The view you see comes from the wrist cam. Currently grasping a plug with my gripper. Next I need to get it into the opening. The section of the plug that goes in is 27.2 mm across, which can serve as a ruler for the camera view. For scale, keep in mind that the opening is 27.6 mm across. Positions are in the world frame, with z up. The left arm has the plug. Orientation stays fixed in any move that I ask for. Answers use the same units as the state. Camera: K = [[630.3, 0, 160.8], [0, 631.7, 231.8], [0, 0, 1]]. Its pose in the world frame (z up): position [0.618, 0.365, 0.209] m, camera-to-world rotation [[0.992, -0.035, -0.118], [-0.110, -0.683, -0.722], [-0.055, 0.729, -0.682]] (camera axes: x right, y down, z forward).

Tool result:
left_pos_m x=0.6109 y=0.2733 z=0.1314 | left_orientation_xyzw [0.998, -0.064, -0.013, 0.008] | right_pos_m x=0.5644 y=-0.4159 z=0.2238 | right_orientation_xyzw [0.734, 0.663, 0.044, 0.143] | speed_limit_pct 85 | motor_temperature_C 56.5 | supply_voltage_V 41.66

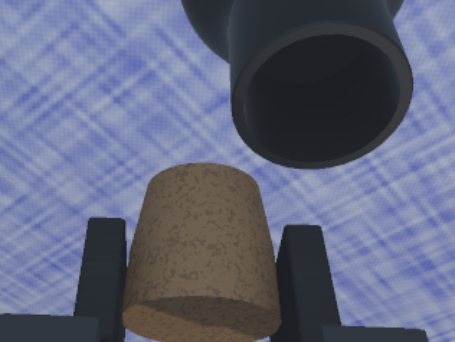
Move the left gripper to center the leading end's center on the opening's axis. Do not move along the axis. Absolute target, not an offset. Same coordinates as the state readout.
x=0.6331 y=0.2899 z=0.1314
